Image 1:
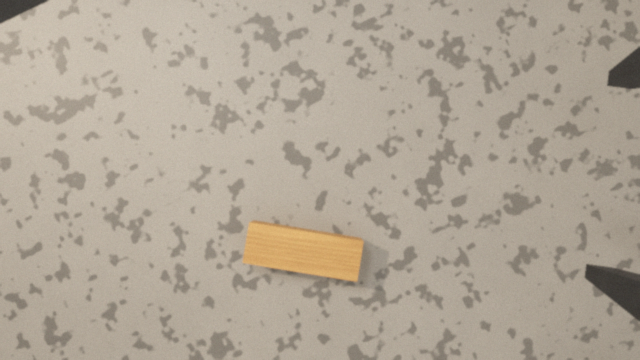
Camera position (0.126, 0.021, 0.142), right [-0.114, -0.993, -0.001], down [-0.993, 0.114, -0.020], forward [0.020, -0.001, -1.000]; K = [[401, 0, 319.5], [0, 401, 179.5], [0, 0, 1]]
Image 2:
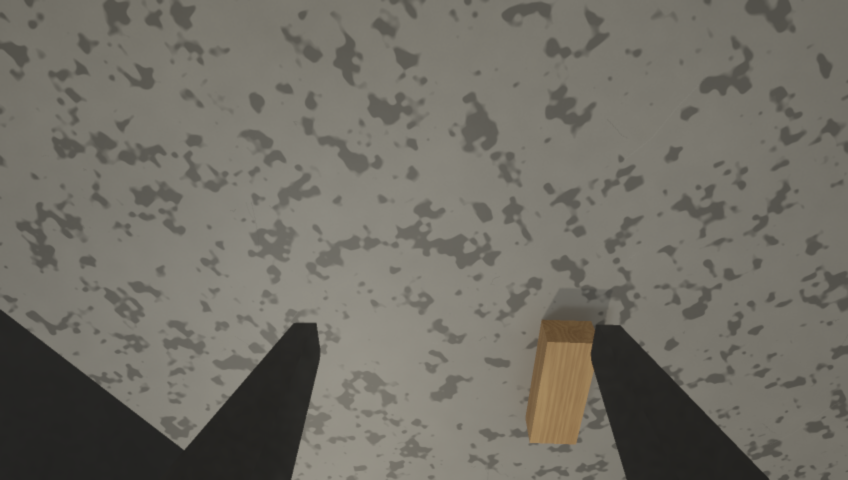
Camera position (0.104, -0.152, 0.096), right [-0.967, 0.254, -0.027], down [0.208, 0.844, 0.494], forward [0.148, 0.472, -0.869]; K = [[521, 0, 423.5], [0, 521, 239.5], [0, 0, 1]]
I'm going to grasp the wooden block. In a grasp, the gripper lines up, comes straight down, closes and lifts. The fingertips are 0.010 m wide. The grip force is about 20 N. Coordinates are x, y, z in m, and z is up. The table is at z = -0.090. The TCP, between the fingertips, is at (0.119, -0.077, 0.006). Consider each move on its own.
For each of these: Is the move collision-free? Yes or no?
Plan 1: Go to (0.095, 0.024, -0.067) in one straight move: Yes
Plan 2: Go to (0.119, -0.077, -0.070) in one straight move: Yes
